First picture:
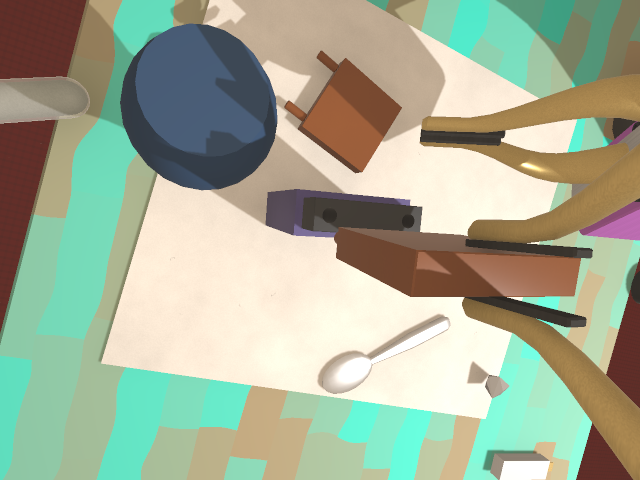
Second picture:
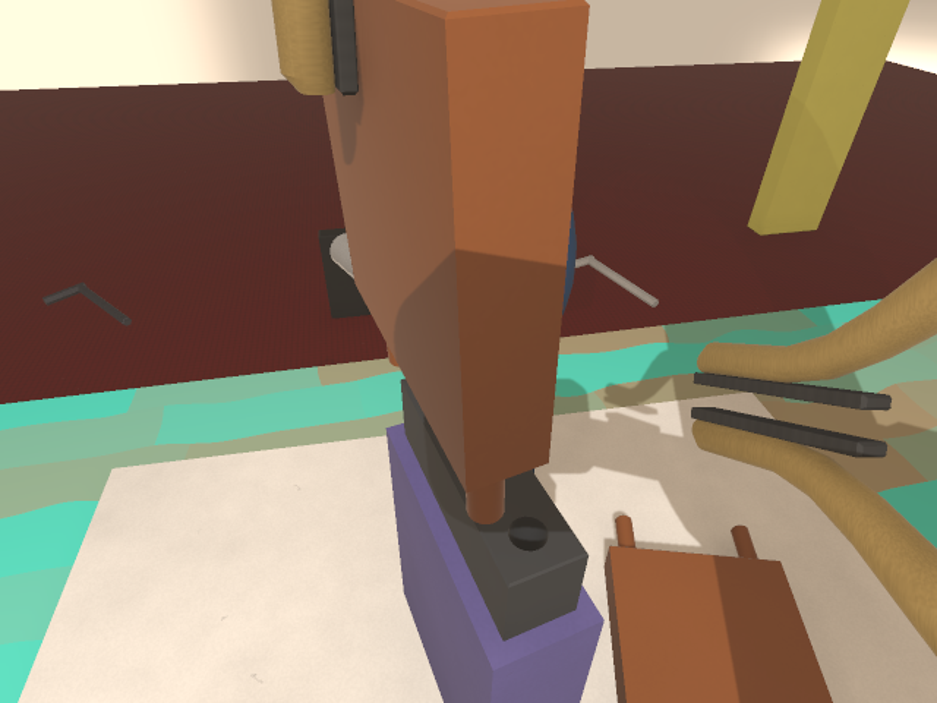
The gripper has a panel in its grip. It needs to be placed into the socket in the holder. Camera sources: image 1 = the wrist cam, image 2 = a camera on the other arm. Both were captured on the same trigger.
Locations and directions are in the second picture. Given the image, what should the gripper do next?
Tilt the panel's tail end 2° right, pivoting on its leading end. Shift the panel 7.7 mm right and 4.3 mm away from the camera. Then guide it straight in.
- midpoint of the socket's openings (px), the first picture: [370, 218]
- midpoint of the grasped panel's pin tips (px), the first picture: [382, 240]
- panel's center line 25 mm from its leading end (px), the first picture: [414, 249]
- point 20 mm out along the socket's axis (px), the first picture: [392, 220]
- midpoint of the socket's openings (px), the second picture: [480, 452]
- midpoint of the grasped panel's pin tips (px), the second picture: [438, 424]
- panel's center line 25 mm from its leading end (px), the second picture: [428, 307]
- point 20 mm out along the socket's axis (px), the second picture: [482, 373]
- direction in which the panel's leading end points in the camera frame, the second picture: [0.03, 0.79, 0.62]
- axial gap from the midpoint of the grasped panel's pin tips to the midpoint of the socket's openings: 11.8 mm
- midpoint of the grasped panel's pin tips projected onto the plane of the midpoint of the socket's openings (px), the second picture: [439, 469]
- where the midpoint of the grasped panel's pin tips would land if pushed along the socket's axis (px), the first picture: [370, 237]
